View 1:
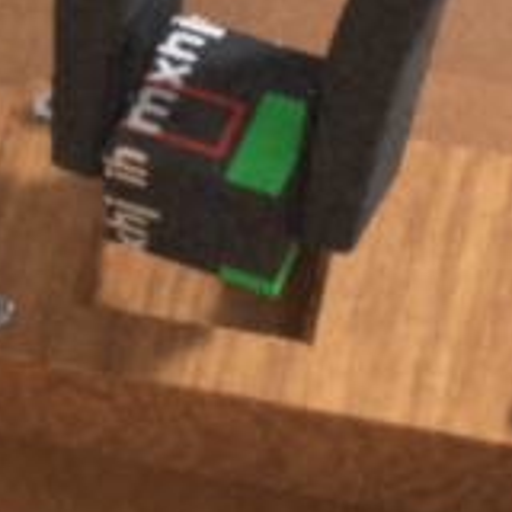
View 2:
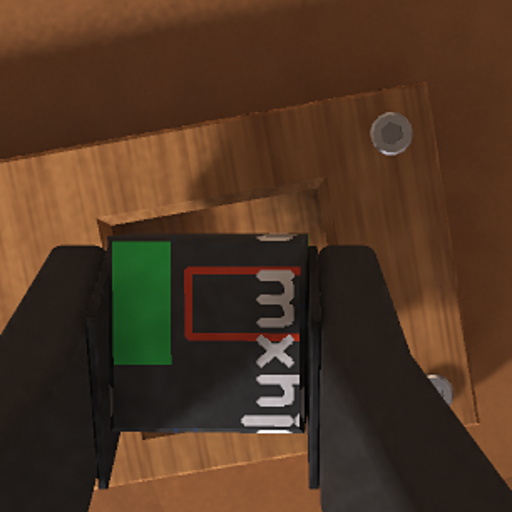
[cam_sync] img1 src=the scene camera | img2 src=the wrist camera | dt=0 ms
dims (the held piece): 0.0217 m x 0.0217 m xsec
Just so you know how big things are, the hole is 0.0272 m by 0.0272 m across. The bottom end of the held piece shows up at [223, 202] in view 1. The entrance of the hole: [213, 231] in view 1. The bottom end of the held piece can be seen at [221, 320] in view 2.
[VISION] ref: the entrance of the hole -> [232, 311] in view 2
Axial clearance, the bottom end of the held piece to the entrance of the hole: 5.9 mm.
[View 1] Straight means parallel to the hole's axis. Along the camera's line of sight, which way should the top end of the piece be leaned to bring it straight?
Away from the camera
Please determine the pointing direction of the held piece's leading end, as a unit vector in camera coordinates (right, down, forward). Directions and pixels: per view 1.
[0.05, 0.58, 0.82]
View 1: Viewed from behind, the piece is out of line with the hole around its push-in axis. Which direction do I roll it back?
Counterclockwise
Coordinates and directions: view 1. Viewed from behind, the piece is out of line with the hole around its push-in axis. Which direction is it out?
Clockwise
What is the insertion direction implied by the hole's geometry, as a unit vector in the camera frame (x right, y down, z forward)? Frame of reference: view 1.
[0.03, 0.64, 0.76]
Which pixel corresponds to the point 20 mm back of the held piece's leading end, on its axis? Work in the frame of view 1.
[225, 104]
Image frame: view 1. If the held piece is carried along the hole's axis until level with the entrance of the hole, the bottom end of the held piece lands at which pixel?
[221, 233]
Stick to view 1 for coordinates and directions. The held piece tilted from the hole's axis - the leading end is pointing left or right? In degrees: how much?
right, 1 degree
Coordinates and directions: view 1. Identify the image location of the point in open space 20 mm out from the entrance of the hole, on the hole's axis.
[218, 124]
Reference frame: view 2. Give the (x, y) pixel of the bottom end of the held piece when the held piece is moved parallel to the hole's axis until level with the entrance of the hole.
[224, 312]
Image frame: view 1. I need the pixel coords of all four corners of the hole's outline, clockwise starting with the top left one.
[129, 134], [339, 168], [303, 335], [83, 297]
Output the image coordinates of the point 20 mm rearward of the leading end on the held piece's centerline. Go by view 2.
[206, 335]
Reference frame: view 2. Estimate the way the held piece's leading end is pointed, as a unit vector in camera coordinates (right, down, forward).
[0.03, -0.11, 0.99]
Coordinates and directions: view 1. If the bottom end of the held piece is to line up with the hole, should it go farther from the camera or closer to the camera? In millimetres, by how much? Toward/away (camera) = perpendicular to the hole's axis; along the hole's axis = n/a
0 mm
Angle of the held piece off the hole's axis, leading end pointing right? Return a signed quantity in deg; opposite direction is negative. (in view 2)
1
